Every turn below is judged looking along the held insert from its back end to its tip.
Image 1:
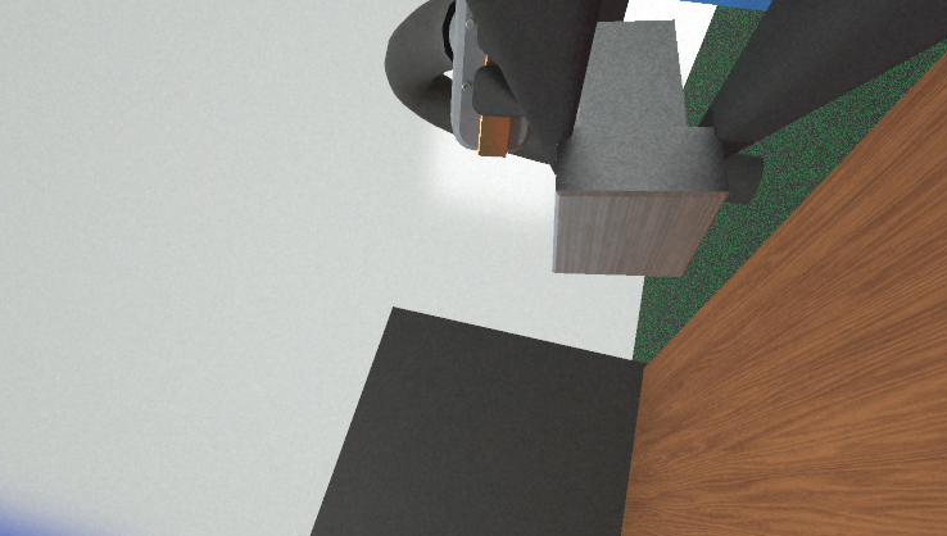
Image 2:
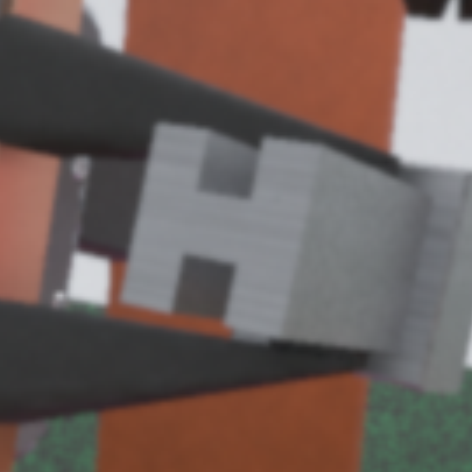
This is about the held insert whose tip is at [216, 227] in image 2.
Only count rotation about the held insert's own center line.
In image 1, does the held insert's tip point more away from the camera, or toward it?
away
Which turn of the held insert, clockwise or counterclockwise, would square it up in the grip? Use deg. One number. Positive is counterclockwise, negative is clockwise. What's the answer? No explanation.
-3
